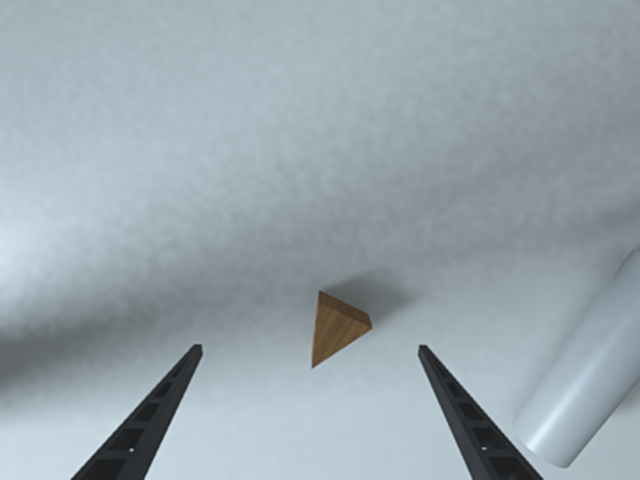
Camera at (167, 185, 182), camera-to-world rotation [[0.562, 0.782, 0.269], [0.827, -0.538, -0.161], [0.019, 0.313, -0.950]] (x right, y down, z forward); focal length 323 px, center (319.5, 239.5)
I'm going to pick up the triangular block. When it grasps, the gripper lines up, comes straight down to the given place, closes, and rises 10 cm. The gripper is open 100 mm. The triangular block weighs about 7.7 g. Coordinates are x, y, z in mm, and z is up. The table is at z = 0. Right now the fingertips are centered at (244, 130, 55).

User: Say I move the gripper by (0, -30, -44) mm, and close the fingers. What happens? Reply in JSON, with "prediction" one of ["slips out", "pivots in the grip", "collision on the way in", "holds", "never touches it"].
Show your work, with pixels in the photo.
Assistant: Open fingertips: (188, 326) and (352, 327)
Their height above the table: 10 mm
Way in: a finger hits the triangular block at (354, 327).
Answer: {"prediction": "collision on the way in"}

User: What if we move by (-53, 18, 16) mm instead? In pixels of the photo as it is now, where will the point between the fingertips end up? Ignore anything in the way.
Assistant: (269, 253)

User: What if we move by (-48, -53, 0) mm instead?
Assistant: (154, 332)

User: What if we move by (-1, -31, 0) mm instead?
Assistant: (256, 379)
